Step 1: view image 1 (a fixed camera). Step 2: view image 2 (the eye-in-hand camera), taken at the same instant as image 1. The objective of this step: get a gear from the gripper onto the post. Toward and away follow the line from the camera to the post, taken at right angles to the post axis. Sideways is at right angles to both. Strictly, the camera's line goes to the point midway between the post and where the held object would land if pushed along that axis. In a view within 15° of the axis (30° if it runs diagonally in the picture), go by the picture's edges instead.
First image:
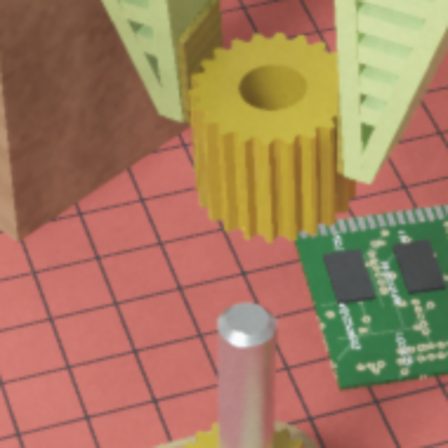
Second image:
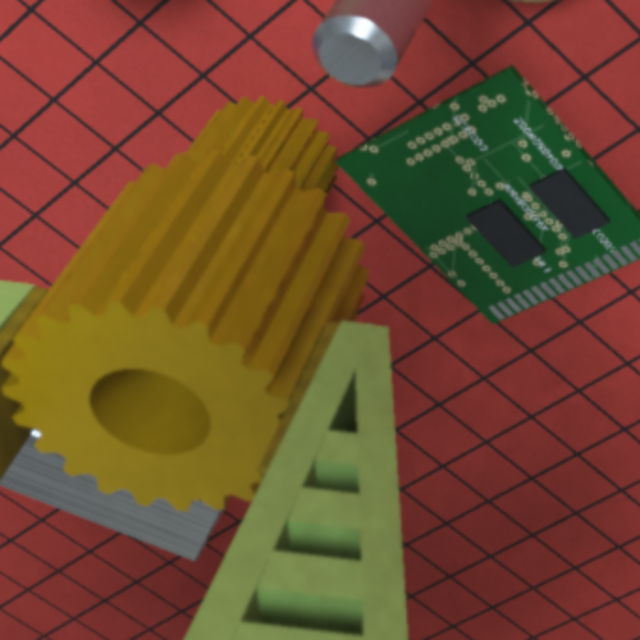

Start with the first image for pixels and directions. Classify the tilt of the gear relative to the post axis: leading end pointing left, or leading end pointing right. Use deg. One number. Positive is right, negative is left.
2.5
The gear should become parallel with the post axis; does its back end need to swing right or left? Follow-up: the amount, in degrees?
right, 2.5°
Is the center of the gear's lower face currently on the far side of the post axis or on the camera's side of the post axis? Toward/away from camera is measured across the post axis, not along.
far side
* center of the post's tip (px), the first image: [247, 318]
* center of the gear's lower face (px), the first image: [276, 184]
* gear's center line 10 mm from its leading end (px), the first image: [274, 134]
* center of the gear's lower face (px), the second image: [241, 254]
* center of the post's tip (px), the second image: [350, 59]
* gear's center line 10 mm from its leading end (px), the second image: [196, 332]
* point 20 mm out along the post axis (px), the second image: [274, 181]
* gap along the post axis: 24.4 mm
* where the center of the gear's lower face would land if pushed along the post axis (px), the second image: [336, 97]
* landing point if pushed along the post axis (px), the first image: [273, 300]
